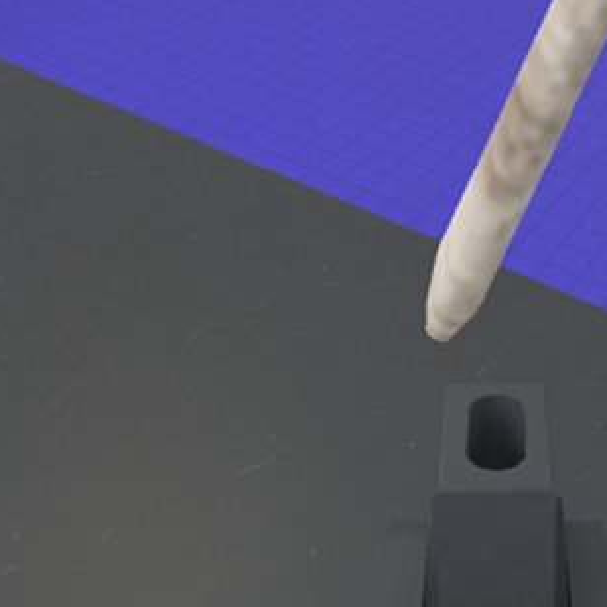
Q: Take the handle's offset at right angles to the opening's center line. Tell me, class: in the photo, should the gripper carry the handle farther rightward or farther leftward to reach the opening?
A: It should carry it farther rightward.

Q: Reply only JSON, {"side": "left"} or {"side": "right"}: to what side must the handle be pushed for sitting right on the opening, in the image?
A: {"side": "right"}

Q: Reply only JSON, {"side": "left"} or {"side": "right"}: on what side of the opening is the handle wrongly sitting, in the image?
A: {"side": "left"}

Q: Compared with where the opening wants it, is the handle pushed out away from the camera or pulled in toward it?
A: Pulled in

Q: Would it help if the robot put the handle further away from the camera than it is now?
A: Yes

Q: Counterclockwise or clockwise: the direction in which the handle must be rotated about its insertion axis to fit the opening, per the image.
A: clockwise

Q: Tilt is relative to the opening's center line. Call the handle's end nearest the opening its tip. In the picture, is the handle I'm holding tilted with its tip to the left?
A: Yes
